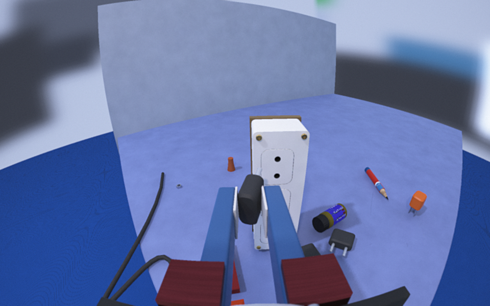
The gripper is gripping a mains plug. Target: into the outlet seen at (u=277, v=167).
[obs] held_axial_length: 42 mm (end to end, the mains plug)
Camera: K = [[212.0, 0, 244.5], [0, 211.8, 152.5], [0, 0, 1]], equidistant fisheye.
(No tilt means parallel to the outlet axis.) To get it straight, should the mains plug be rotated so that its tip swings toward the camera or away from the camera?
Away from the camera
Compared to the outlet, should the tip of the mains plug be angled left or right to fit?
Left.
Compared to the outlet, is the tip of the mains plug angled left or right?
Right.
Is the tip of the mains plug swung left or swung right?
It's swung right.
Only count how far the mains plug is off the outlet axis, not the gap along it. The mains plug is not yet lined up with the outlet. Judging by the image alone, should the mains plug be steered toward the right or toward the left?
Toward the right
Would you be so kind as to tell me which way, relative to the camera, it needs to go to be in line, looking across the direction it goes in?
Away from the camera
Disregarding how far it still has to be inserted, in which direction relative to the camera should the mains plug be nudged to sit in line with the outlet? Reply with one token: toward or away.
away
